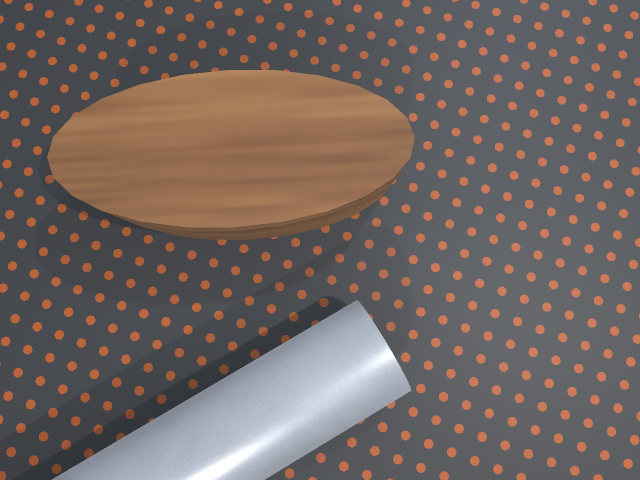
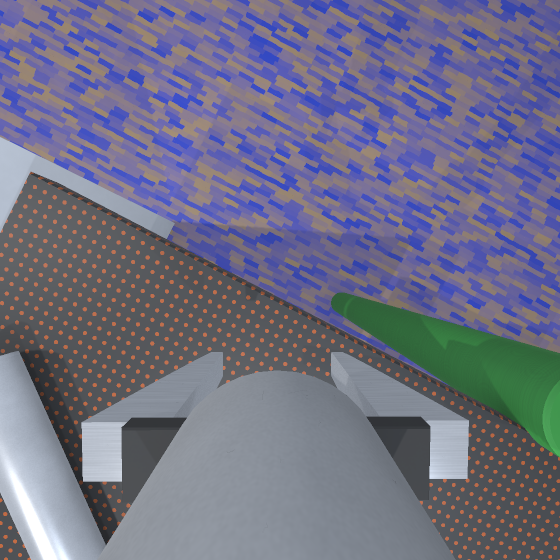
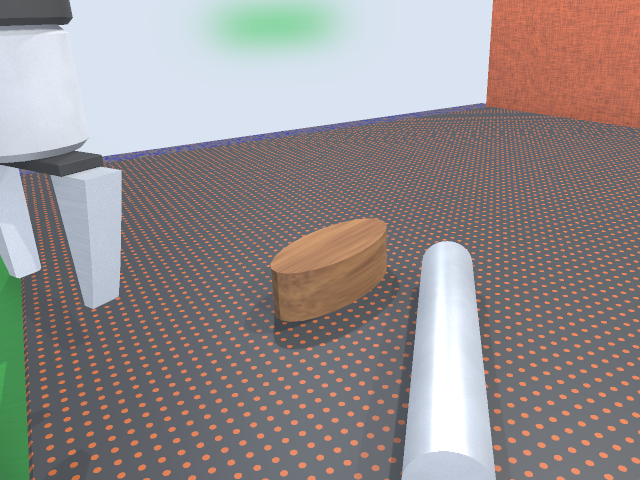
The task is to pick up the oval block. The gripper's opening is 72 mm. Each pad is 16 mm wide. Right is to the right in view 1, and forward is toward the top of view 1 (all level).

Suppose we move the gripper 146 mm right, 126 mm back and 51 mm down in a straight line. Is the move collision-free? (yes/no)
no
